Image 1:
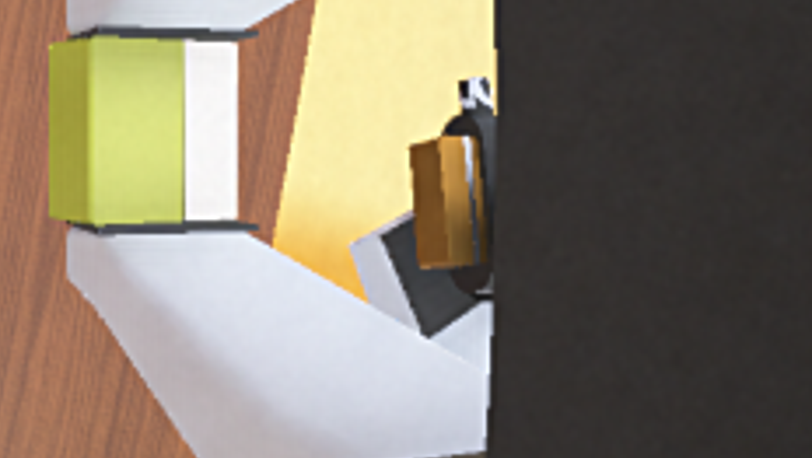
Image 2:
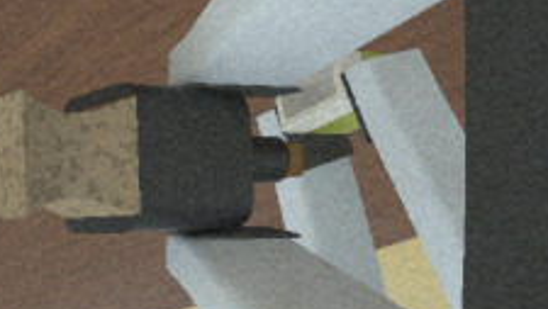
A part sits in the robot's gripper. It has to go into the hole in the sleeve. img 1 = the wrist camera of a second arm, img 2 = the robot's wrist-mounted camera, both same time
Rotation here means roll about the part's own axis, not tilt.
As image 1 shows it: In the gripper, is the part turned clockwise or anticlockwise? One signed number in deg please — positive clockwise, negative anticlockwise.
5
